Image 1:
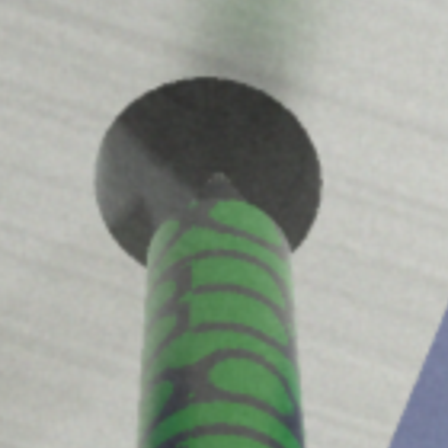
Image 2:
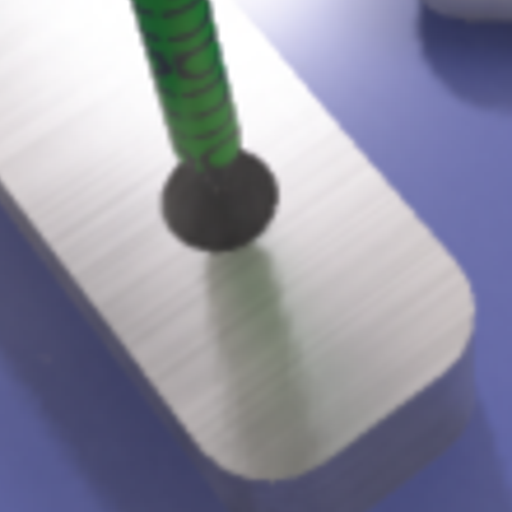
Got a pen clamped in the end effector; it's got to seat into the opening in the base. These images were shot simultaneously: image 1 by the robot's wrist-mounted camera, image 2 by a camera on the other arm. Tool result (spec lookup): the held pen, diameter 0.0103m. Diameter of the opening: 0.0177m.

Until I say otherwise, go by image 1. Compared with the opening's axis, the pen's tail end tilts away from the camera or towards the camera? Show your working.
If it were straight, the pen would be seen about 25° from end-on
It's seen about 23° from end-on
Its tail end leans 25 - 23 = 2° towards the camera, so its leading end points away from the camera
Final answer: Towards

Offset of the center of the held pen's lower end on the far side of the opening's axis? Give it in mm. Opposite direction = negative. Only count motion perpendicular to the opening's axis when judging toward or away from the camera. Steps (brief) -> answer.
Image 1: leading end at [218, 178], opening at [207, 183]
Image 2: leading end at [220, 191], opening at [219, 198]
Let g be the gap along the axis, d the offset away from image 1's camera, and s the offset to the right in image 1
s ≈ 0.8 mm
In image 1 it looks -0.4 mm out along the axis: 0.42 g + 0.91 d = -0.4
In image 2 it looks 0.9 mm out along the axis: 0.46 g - 0.75 d + 0.48 s = 0.9
Solving: g = 0.2 mm, d = -0.5 mm
Final answer: -0.5

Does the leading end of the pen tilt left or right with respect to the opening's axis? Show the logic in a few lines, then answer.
Leading end at [218, 178]
30 mm back along its center line: [220, 363]
If it were straight, that would be at [198, 373]
The difference has a component of 20.0 px right
At about 15.47 px/mm, that's 20.0 / 15.47 = 1.3 mm
Its tail end leans asin(1.3 / 30) = 2° that way, so its leading end points left
Final answer: Left
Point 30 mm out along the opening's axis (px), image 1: [185, 377]
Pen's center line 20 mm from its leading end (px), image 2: [202, 121]
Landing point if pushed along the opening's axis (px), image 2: [220, 192]
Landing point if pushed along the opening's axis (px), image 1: [218, 178]

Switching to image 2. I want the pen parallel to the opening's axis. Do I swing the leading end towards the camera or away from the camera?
Away

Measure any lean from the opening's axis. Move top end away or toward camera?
toward

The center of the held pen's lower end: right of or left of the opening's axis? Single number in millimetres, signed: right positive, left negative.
0.4
